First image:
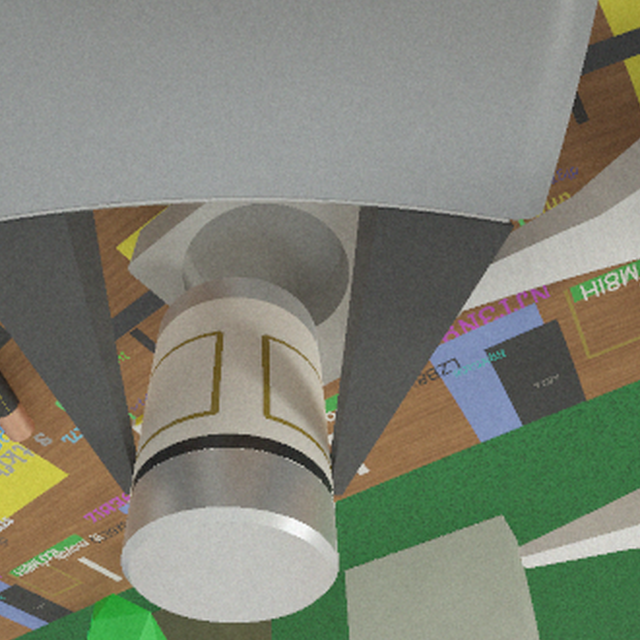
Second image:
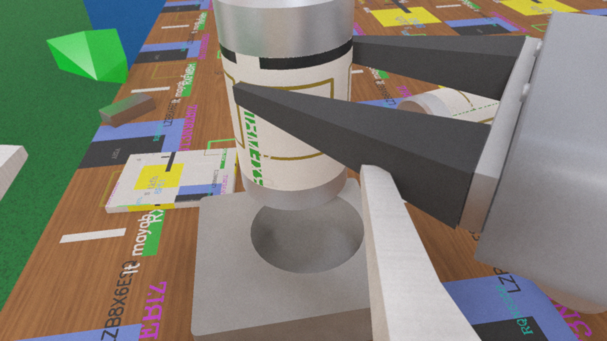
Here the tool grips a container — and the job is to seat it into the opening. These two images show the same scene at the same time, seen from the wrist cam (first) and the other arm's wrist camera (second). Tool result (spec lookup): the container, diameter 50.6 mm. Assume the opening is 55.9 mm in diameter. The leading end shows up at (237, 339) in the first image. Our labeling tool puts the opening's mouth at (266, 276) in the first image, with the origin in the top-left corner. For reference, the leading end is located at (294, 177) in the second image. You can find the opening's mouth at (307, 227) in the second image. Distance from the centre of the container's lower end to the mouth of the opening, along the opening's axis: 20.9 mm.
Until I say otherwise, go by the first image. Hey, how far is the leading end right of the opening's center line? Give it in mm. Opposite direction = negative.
-9.0
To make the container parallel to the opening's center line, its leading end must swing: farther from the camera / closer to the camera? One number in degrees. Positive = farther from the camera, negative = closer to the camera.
0.0
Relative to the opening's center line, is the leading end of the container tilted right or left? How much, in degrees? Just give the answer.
0.0°
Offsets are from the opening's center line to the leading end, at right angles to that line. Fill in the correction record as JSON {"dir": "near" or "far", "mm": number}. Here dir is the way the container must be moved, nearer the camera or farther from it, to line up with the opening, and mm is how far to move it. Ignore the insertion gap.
{"dir": "near", "mm": 11.5}
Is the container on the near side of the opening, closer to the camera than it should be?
No
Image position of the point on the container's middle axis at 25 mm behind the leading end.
(235, 390)
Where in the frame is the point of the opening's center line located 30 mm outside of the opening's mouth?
(267, 327)
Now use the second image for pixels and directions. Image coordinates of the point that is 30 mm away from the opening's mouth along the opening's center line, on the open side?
(305, 180)
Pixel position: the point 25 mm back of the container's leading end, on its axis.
(292, 134)
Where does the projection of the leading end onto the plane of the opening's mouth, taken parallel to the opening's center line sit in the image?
(296, 208)
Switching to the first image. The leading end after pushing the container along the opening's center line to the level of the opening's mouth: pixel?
(239, 303)
